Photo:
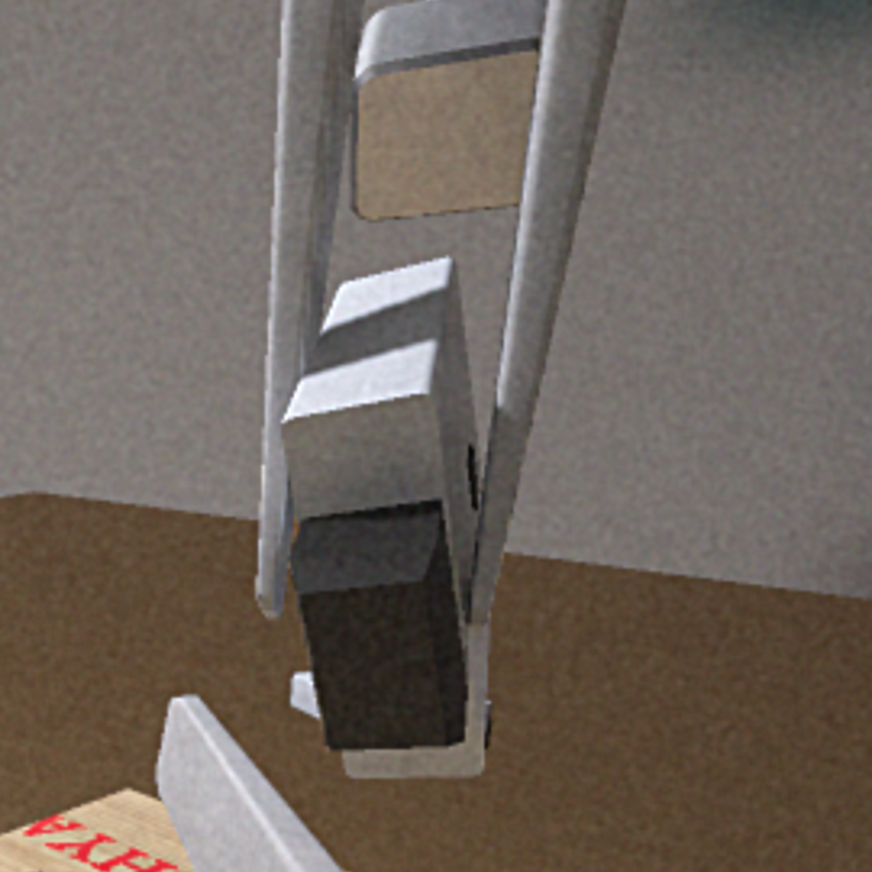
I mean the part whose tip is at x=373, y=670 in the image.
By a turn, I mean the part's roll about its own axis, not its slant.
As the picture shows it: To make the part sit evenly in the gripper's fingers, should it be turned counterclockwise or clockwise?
clockwise
